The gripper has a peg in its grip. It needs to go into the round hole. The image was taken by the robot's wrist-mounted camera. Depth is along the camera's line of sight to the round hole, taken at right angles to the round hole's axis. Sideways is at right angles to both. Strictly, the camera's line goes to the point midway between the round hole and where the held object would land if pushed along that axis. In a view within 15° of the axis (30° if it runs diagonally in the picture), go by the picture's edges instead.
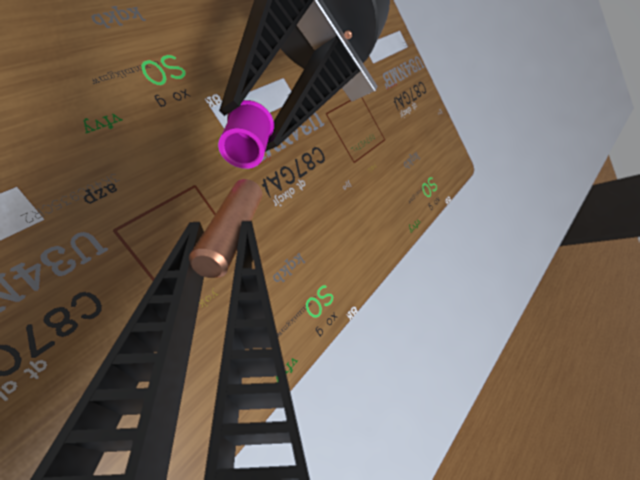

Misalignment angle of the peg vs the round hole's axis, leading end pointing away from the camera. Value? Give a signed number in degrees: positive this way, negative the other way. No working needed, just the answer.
5

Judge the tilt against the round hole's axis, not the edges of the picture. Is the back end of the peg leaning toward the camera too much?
Yes

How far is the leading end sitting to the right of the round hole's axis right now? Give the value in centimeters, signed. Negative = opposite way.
0.8

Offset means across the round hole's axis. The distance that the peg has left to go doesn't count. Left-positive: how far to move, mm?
8 mm

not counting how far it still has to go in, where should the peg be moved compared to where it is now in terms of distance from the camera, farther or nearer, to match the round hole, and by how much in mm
nearer, 3 mm

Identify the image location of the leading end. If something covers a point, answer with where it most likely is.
(248, 190)

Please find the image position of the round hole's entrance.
(241, 149)

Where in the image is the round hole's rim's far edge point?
(237, 163)

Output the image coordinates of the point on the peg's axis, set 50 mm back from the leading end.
(207, 266)

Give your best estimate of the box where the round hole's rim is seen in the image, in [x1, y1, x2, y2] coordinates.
[223, 133, 258, 164]

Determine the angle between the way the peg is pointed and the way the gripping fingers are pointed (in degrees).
16 degrees

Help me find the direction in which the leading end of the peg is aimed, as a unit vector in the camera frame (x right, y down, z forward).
[0.11, -0.62, 0.78]

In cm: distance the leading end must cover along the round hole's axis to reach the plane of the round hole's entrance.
2.5 cm

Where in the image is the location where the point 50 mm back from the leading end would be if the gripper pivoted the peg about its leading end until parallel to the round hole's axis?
(224, 280)

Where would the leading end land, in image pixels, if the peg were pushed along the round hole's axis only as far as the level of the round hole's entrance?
(256, 159)
